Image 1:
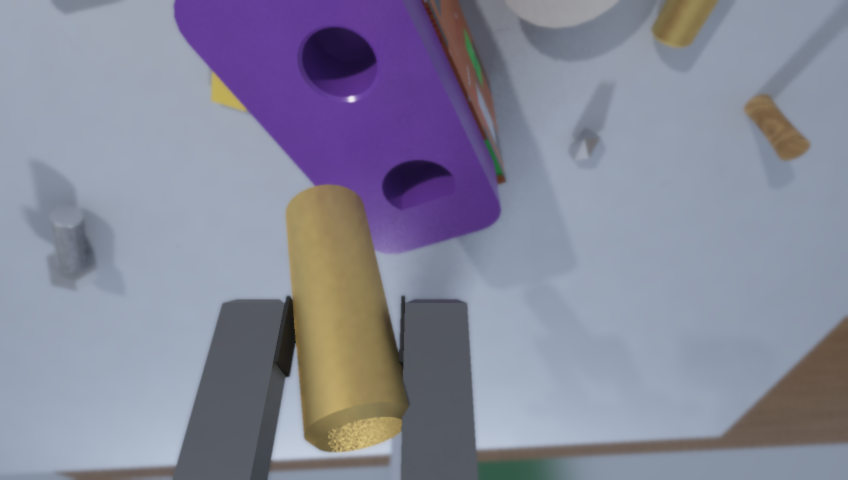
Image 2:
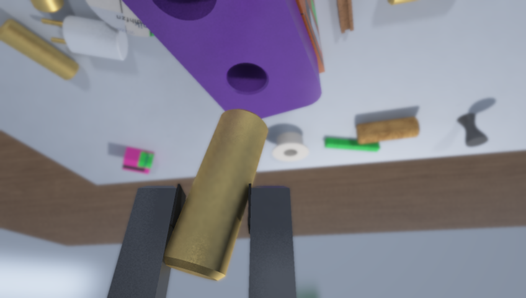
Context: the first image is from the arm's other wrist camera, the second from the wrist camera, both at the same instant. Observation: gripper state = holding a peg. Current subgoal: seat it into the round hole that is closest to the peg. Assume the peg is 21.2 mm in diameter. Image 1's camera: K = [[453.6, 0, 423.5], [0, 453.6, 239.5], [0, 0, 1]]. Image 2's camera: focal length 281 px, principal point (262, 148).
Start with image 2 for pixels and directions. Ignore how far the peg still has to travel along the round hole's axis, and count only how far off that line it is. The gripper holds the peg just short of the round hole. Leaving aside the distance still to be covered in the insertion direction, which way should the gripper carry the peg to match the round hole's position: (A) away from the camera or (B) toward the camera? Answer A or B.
A
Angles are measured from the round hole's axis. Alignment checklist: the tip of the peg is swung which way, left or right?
right
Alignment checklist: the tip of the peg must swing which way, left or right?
left
